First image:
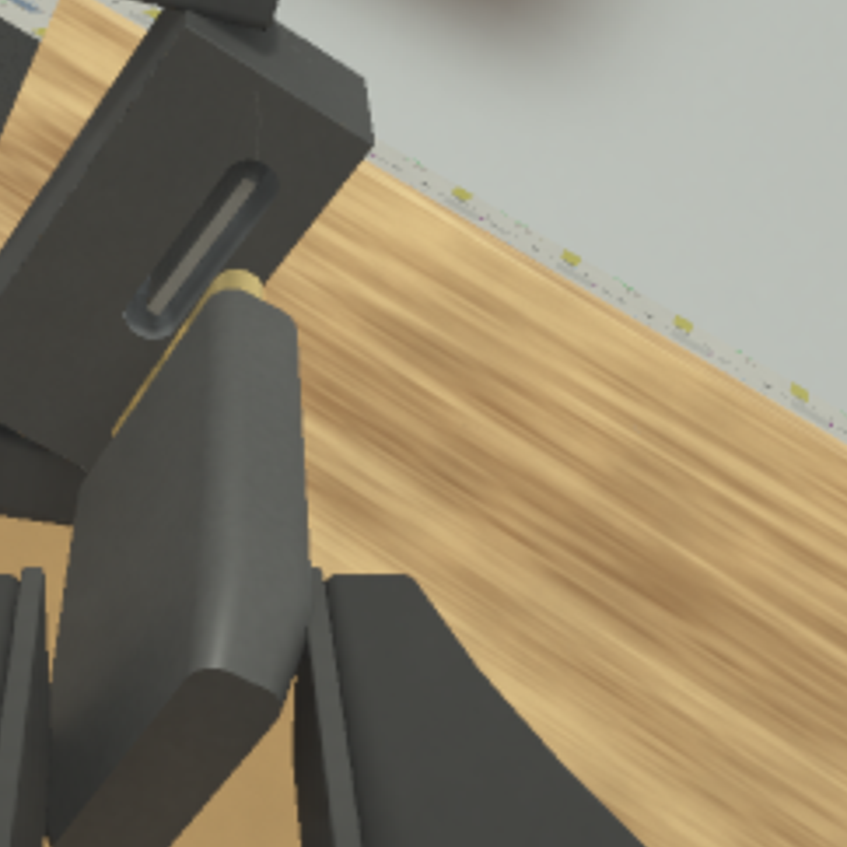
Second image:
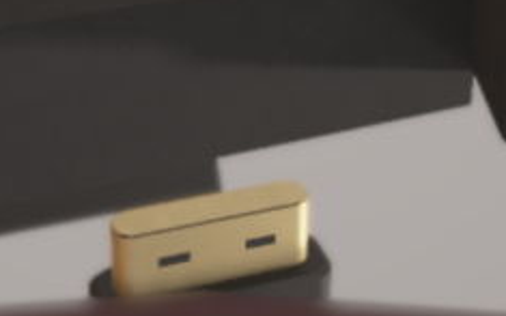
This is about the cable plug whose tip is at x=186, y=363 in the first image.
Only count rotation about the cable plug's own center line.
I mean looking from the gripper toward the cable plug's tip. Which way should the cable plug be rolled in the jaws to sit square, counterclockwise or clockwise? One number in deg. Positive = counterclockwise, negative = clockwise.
30

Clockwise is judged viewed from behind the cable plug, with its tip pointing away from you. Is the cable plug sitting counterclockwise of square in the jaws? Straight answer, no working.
No

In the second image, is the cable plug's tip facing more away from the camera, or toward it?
Toward
